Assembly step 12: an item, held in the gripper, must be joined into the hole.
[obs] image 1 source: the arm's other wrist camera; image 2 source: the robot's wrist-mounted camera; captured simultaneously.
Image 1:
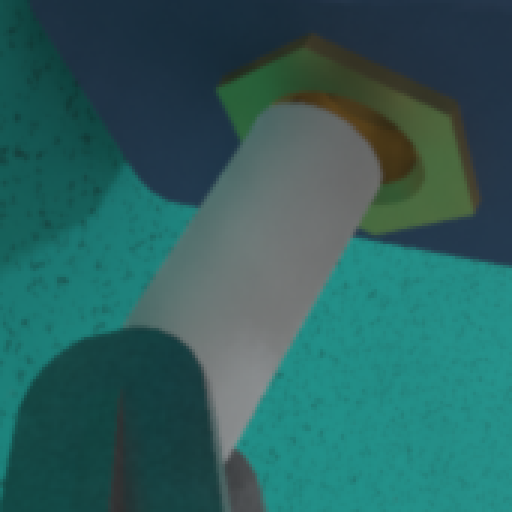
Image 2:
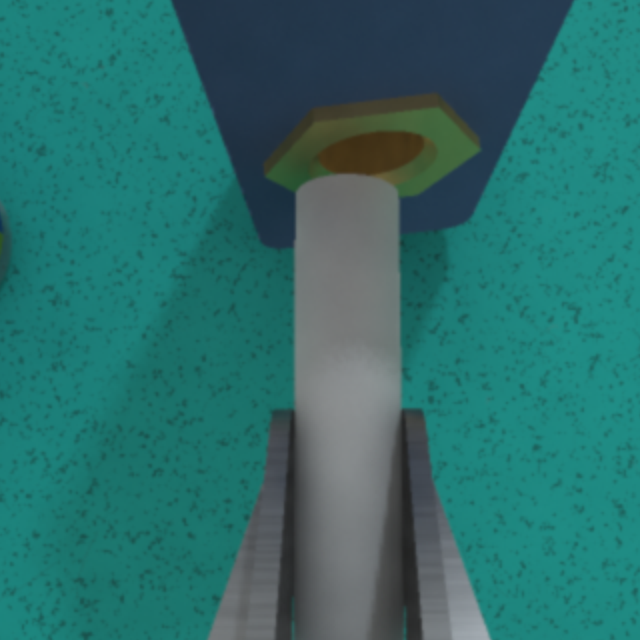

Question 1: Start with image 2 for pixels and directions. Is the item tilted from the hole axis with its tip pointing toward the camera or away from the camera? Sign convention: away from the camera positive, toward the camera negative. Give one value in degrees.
1
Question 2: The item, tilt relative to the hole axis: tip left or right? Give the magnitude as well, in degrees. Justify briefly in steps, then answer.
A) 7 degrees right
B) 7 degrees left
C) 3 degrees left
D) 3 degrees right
Tip at [347, 196]
50 mm back along its center line: [348, 489]
If it were straight, that would be at [385, 487]
The difference has a component of 37.0 px left
At about 6.1 px/mm, that's 37.0 / 6.1 = 6.1 mm
Its tail end leans asin(6.1 / 50) = 7° that way, so its tip points right
Final answer: A
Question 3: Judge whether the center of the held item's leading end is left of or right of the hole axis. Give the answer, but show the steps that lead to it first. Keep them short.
Tip at [347, 196], hole at [372, 163]
Gap along the axis ≈ 5.3 mm
Pushed straight in, it lands at [343, 167]
Its miss has a component of 30.0 px left
Scale that way ≈ 5.79 px/mm
Offset = 30.0 / 5.79 = 5.2 mm
Final answer: left
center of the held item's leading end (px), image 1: [315, 157]
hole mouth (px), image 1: [343, 151]
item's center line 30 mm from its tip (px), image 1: [204, 341]
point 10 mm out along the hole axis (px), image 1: [312, 212]
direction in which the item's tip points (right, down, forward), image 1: [0.49, -0.78, 0.40]
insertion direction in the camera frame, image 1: [0.45, -0.84, 0.30]
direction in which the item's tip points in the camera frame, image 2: [0.00, -0.99, 0.12]
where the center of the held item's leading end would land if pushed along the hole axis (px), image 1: [332, 124]
